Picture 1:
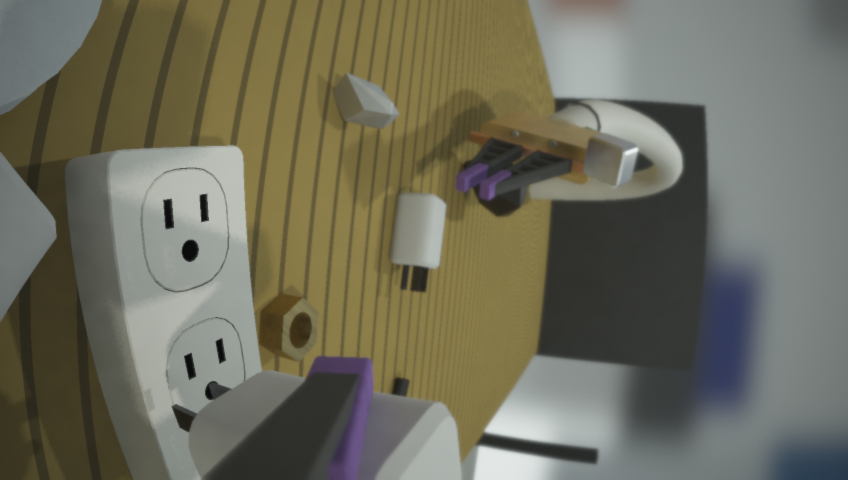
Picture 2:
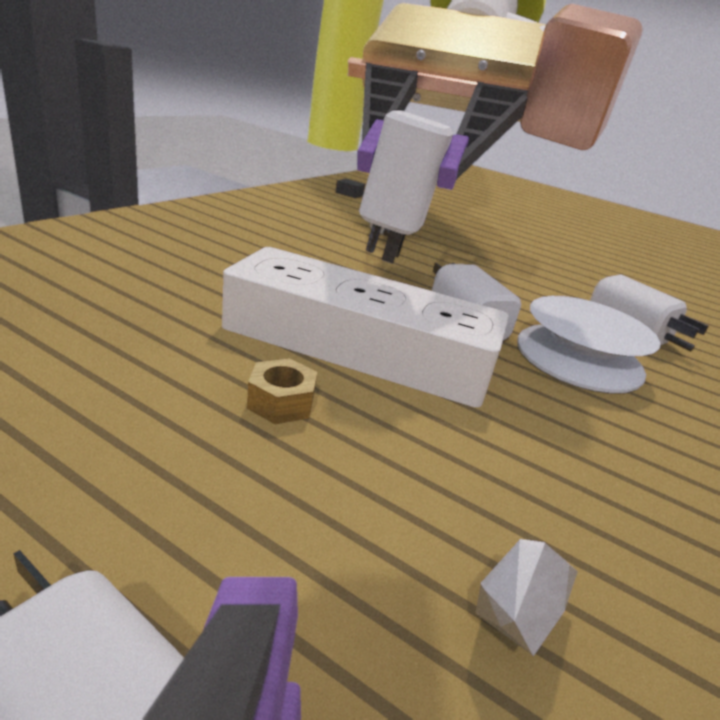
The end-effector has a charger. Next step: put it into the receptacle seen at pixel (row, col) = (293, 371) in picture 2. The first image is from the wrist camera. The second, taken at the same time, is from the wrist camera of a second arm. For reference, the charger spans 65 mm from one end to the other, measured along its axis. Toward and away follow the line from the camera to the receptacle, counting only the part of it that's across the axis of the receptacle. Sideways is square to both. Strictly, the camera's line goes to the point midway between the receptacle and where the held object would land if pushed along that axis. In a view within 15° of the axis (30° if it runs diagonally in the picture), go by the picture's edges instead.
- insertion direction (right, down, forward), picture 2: [-0.16, 0.85, 0.50]
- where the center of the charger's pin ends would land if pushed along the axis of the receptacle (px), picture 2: (375, 281)
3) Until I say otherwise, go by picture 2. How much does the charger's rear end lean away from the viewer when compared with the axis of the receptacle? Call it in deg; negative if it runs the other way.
2
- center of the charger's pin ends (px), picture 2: (380, 255)
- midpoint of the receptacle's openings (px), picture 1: (208, 373)
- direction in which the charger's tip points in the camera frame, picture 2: [-0.27, 0.84, 0.47]
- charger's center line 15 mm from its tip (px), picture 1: (238, 436)
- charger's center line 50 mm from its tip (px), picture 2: (411, 153)
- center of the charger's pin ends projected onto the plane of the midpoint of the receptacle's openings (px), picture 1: (169, 404)
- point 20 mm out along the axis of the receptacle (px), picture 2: (378, 254)
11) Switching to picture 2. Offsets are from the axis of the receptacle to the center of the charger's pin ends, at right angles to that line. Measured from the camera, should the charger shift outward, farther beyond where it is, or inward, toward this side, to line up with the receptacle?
Inward
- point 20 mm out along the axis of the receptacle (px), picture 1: (256, 392)
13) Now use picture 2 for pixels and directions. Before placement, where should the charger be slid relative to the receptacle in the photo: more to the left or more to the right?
It should be slid more to the left.
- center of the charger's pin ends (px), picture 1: (201, 421)
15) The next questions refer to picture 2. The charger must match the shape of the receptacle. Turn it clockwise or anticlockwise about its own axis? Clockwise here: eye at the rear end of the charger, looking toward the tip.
clockwise
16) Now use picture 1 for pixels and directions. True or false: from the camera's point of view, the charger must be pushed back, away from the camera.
True
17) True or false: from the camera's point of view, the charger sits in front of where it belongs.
True
